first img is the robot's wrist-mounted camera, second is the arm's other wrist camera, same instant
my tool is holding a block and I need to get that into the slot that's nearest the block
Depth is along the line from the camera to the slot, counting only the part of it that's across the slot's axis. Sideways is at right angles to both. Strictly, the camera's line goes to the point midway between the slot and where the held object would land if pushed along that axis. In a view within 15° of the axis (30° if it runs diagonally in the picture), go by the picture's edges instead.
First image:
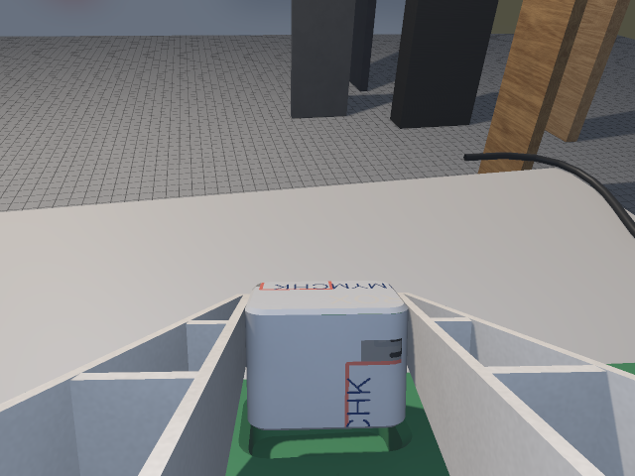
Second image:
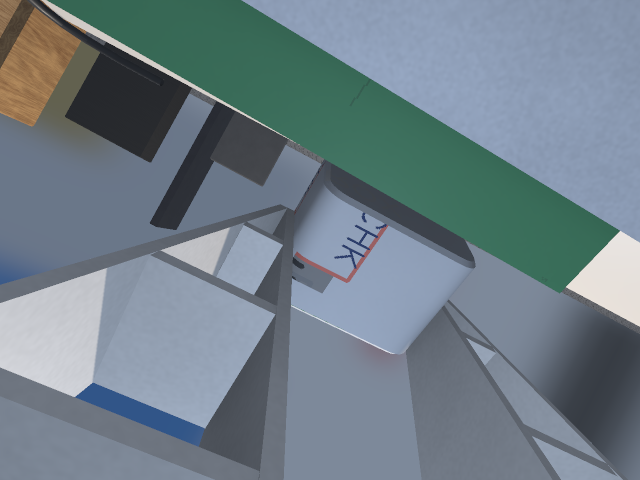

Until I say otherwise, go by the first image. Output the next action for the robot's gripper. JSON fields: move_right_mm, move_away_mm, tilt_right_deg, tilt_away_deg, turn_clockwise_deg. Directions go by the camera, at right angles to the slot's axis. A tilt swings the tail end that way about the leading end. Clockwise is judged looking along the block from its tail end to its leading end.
{"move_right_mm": -0.4, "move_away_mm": 3.5, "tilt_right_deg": 0, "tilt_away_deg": 0, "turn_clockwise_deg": -3}
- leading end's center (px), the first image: (324, 401)
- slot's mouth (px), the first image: (322, 417)
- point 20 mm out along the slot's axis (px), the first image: (322, 332)
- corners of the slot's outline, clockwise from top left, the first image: (252, 394), (381, 389), (408, 444), (246, 453)
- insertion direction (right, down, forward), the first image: [0.00, 0.99, 0.15]
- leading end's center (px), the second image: (399, 203)
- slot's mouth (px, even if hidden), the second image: (415, 173)
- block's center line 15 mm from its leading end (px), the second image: (359, 263)
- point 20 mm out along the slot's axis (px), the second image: (361, 252)
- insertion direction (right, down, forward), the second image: [0.48, -0.77, -0.41]
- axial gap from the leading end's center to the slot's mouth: 0.0056 m
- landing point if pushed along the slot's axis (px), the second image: (416, 179)
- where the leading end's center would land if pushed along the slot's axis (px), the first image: (324, 425)
